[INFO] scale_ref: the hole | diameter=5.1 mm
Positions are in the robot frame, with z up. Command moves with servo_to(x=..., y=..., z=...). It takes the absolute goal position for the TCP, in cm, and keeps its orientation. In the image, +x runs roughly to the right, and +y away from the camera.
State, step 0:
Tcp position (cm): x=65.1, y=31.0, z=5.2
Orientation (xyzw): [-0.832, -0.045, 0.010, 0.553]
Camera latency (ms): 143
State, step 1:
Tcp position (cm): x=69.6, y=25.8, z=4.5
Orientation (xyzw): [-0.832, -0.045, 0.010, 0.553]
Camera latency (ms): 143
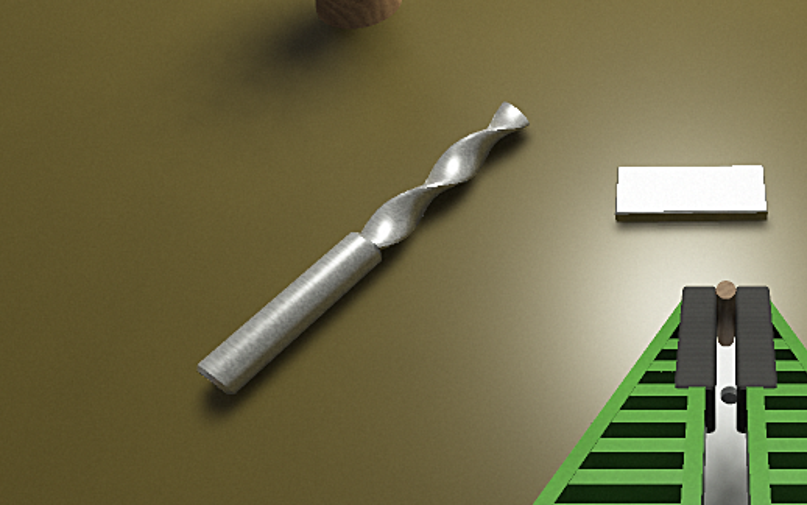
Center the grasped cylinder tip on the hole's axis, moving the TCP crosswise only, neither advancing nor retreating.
servo_to(x=69.8, y=25.2, z=4.5)
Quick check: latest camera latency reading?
143 ms
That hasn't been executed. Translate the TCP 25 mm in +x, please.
servo_to(x=72.1, y=25.8, z=4.5)
